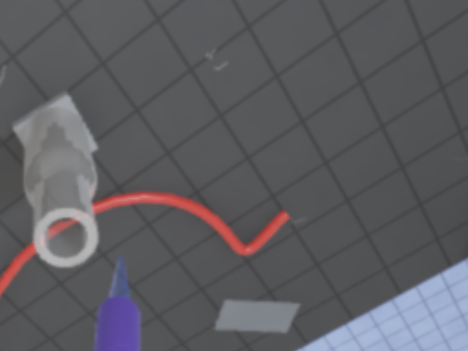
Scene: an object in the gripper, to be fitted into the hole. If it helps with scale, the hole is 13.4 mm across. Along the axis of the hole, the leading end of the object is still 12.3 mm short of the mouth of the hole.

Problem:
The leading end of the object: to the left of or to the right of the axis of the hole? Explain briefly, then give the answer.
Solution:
Tip at [121, 257], hole at [65, 238]
Gap along the axis ≈ 12.3 mm
Pushed straight in, it lands at [116, 240]
Its miss has a component of 49.6 px right
Scale that way ≈ 3.34 px/mm
Offset = 49.6 / 3.34 = 14.9 mm
=> right
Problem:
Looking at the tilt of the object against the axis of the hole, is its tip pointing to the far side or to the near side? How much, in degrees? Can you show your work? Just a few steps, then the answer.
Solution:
Tip at [121, 257]
50 mm back along its center line: [116, 347]
If it were straight, that would be at [144, 350]
The difference has a component of 6.8 px to the near side
At about 3.68 px/mm, that's 6.8 / 3.68 = 1.8 mm
Its back end leans asin(1.8 / 50) = 2° that way, so its tip points to the far side
=> far side, 2°
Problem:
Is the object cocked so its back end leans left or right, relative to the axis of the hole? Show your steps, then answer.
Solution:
Tip at [121, 257]
50 mm back along its center line: [116, 347]
If it were straight, that would be at [144, 350]
The difference has a component of 26.7 px left
At about 4.46 px/mm, that's 26.7 / 4.46 = 6.0 mm
Its back end leans asin(6.0 / 50) = 7° that way, so its tip points right
=> left
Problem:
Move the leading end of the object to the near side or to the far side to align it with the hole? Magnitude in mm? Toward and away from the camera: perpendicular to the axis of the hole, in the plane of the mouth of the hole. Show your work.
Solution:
Tip at [121, 257], hole at [65, 238]
Gap along the axis ≈ 12.3 mm
Pushed straight in, it lands at [116, 240]
Its miss has a component of 12.3 px to the far side
Scale that way ≈ 3.03 px/mm
Offset = 12.3 / 3.03 = 4.1 mm
=> near side, 4.1 mm
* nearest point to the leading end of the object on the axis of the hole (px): [67, 255]
